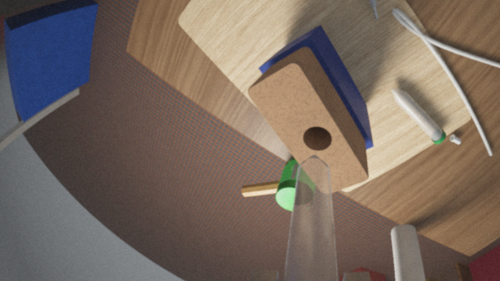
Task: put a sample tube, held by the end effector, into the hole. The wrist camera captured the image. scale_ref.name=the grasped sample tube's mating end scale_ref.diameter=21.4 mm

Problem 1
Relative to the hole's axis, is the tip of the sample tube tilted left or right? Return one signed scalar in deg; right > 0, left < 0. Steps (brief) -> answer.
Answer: Tip at [314, 157]
50 mm back along its center line: [312, 201]
If it were straight, that would be at [303, 209]
The difference has a component of 7.2 px right
At about 1.77 px/mm, that's 7.2 / 1.77 = 4.1 mm
Its tail end leans asin(4.1 / 50) = 5° that way, so its tip points left
=> -5
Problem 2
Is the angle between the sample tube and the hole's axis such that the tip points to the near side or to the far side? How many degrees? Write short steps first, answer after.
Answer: If it were straight, the sample tube would be seen about 38° from end-on
It's seen about 30° from end-on
Its tail end leans 38 - 30 = 8° to the near side, so its tip points to the far side
=> 8° to the far side
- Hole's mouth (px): [317, 139]
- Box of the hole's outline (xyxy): [302, 126, 331, 150]
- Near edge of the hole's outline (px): [319, 126]
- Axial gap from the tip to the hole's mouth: 25.3 mm
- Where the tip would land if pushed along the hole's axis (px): [317, 139]
